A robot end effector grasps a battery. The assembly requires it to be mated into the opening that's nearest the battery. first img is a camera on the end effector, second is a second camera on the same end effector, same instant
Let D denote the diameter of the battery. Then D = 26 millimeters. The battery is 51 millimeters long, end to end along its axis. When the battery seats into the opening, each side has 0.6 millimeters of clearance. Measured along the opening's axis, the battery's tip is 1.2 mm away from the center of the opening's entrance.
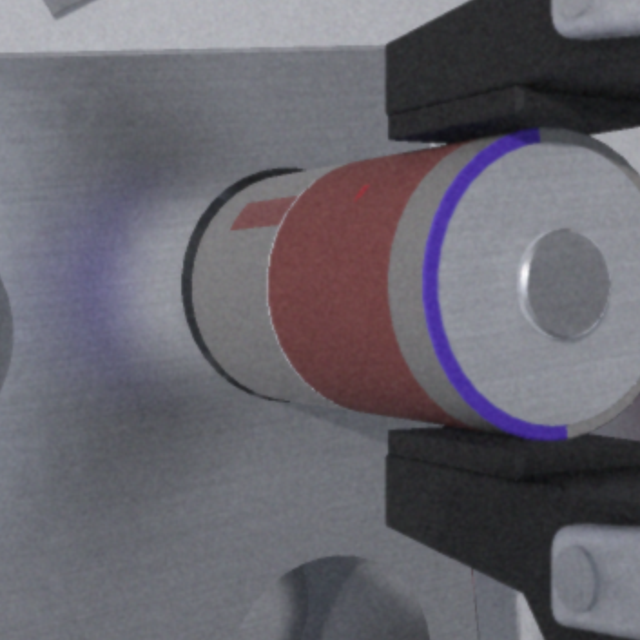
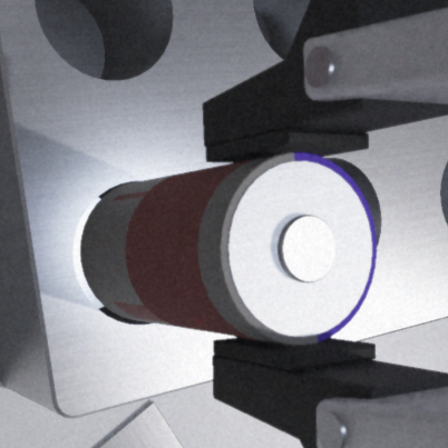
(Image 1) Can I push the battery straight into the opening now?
Yes. It's lined up and straight, so slide it straight in.
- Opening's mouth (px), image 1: (292, 284)
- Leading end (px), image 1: (296, 287)
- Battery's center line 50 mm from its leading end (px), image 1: (559, 283)
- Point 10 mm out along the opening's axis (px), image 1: (331, 284)
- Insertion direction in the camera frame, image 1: [-0.50, 0.00, 0.86]
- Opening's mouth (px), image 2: (142, 252)
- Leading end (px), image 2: (144, 251)
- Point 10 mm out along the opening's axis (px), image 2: (166, 252)
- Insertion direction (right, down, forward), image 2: [-0.50, 0.00, 0.86]
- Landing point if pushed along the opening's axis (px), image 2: (142, 251)
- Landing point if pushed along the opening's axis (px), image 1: (292, 287)
